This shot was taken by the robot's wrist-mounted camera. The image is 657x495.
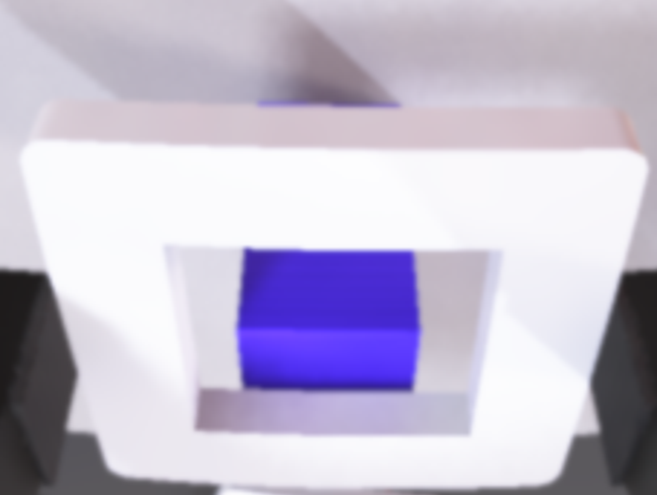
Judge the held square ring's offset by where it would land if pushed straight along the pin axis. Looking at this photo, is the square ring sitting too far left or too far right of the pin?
It's sitting too far right.

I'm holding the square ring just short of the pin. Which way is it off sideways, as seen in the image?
Right.

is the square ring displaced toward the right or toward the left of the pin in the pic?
toward the right

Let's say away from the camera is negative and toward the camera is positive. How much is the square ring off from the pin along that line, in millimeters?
+16.6 mm

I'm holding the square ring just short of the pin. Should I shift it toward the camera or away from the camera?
I should shift it away from the camera.

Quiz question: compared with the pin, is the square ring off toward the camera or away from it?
Toward it
